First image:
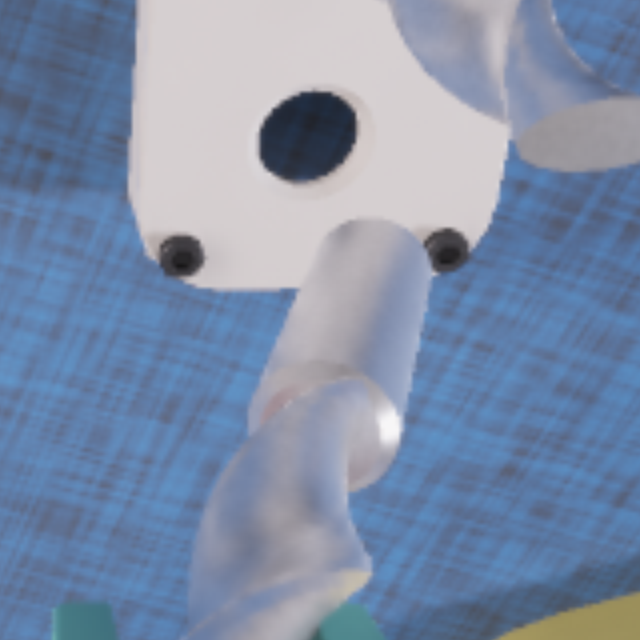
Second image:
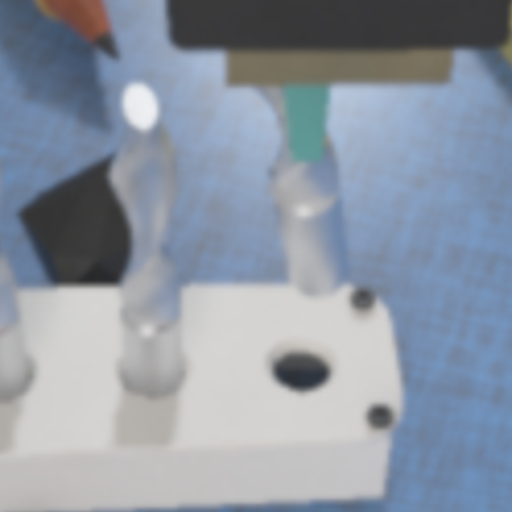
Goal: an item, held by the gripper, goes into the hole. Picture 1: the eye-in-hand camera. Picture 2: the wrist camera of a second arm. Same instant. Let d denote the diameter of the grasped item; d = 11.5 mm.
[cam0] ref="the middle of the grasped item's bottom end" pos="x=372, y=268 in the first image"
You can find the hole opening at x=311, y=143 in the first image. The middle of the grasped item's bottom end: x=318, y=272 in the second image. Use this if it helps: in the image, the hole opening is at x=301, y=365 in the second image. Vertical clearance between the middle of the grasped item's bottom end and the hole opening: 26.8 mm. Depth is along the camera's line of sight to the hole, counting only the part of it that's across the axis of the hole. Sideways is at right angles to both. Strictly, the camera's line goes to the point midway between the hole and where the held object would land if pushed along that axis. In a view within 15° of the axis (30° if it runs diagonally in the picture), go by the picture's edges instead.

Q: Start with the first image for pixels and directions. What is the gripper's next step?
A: Tilt the item's back end 14° right and 19° to the far side, pivoting on its leading end. Move the item 1.2 mm right and 1.6 mm to the near side. Then push it straight in.

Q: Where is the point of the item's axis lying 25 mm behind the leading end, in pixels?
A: x=342, y=363

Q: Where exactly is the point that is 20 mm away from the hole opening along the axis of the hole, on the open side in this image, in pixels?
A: x=358, y=220

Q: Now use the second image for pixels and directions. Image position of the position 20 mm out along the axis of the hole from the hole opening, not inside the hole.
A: x=306, y=296

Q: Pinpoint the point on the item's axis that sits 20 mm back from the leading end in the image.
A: x=312, y=229

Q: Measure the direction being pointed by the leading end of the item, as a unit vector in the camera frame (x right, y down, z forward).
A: [-0.06, 0.28, 0.96]

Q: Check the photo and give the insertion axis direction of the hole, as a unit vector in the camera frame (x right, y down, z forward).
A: [-0.14, 0.63, 0.76]

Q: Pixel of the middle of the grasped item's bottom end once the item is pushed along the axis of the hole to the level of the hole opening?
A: x=311, y=365

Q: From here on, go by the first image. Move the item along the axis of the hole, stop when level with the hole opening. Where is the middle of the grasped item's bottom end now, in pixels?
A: x=308, y=159
